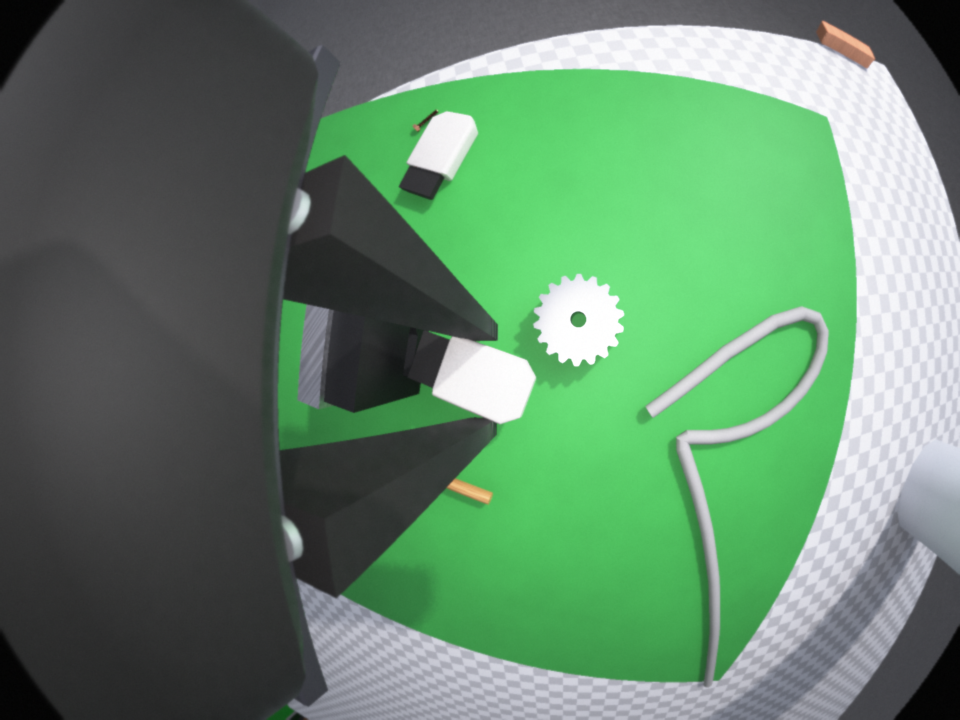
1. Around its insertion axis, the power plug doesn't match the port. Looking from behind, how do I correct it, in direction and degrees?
Counter-clockwise by 6°

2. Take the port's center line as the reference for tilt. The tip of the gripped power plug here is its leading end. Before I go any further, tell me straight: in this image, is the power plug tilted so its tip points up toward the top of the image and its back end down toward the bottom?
Yes

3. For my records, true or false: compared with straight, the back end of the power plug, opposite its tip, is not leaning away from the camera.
False

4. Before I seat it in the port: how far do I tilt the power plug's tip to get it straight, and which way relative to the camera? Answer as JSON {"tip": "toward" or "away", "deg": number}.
{"tip": "away", "deg": 2}

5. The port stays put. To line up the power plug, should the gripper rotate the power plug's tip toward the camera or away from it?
Rotate the tip 2° away from the camera.
